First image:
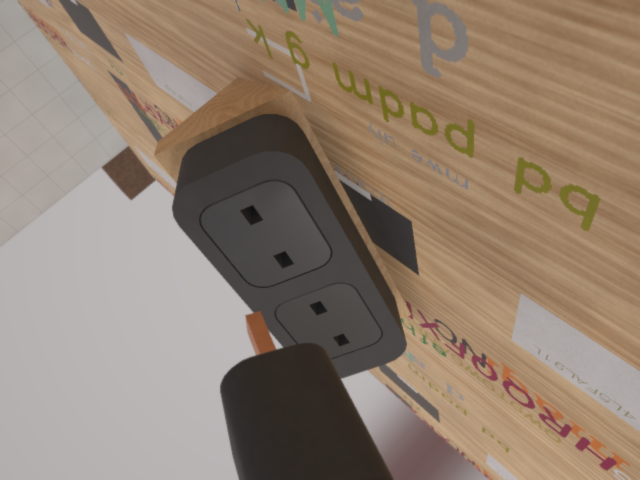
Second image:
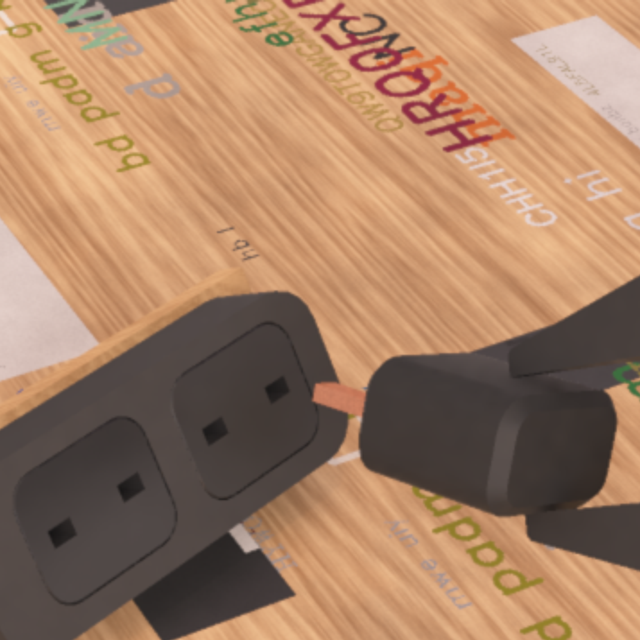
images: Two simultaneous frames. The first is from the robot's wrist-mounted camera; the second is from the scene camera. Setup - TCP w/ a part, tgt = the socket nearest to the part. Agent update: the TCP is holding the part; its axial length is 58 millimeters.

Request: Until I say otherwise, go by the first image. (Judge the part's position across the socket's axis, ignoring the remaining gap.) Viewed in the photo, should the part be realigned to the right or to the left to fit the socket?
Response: Right
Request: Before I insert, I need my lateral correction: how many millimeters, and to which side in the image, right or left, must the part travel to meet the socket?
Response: 3.5 mm, right
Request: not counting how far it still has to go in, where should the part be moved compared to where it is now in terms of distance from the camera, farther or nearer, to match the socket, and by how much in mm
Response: nearer, 3.5 mm
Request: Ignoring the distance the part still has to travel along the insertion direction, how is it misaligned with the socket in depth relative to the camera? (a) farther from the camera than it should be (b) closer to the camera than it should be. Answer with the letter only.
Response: a
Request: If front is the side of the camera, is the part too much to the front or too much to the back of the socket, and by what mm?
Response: Too much to the back, 3.5 mm.
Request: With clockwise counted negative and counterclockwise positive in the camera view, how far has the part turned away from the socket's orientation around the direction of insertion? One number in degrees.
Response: -25°
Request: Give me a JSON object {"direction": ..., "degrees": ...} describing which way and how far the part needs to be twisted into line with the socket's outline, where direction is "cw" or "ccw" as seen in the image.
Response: {"direction": "ccw", "degrees": 25}
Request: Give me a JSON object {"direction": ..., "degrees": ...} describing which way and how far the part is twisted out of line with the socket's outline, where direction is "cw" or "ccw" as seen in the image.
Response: {"direction": "cw", "degrees": 25}
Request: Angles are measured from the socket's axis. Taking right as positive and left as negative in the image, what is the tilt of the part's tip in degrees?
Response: -16°
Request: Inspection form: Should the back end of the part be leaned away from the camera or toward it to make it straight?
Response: The back end should be leaned 7° away from the camera.
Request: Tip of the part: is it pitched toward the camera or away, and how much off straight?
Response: Away, 7°
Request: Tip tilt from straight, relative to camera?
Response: 7° away from the camera.
